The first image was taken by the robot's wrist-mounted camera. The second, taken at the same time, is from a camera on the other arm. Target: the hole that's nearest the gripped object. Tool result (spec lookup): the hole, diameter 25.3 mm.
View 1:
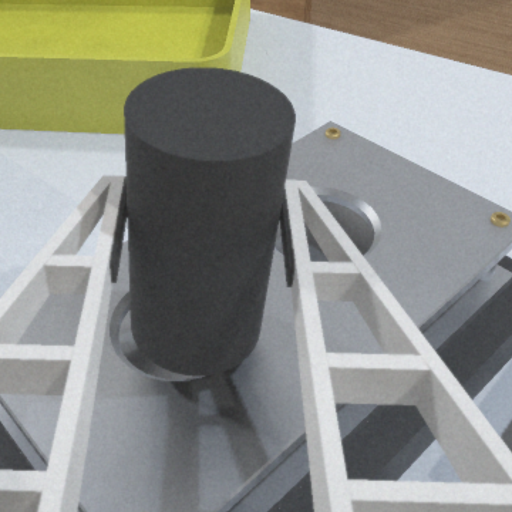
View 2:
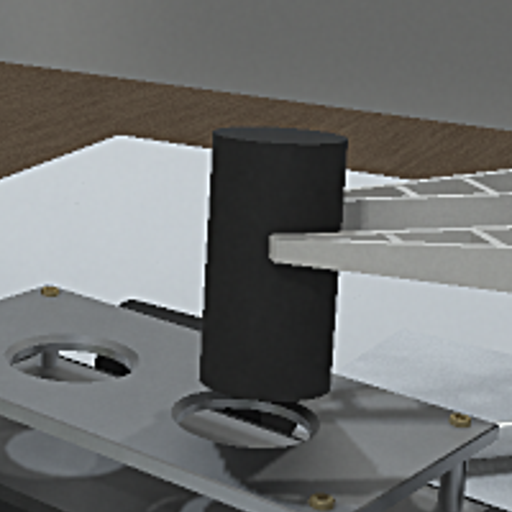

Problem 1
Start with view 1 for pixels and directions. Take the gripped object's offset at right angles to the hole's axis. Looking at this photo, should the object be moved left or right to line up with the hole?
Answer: It should be moved left.
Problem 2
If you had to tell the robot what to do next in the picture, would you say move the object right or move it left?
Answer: I'd say move it left.
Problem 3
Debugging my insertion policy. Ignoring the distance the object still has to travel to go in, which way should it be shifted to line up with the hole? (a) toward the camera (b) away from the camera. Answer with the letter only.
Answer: b
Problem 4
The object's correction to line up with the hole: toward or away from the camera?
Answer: Away
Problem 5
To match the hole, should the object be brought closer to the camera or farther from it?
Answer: Farther
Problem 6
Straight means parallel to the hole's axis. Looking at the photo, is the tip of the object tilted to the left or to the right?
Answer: To the left.
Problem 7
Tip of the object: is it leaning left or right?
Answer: Left.
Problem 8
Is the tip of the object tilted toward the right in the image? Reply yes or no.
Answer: no
